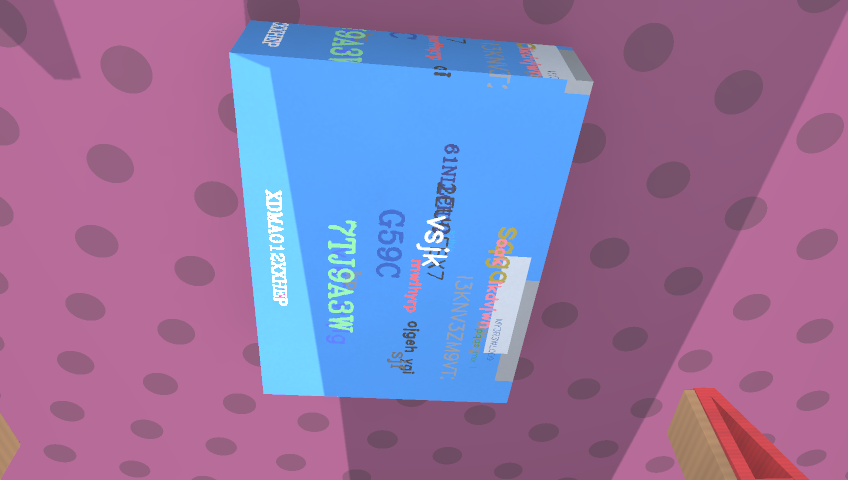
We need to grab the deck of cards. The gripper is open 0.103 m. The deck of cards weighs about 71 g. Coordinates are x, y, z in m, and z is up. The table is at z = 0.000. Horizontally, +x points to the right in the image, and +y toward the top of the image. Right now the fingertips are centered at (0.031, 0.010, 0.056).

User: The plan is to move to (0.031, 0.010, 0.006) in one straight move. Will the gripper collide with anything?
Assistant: No

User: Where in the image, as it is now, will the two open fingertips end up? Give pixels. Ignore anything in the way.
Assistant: (126, 232) and (595, 228)

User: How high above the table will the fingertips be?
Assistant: 0.006 m

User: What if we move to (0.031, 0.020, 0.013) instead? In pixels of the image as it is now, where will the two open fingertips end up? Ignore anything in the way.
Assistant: (100, 208) and (611, 204)

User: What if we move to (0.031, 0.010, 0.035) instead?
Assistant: (69, 323) and (633, 316)
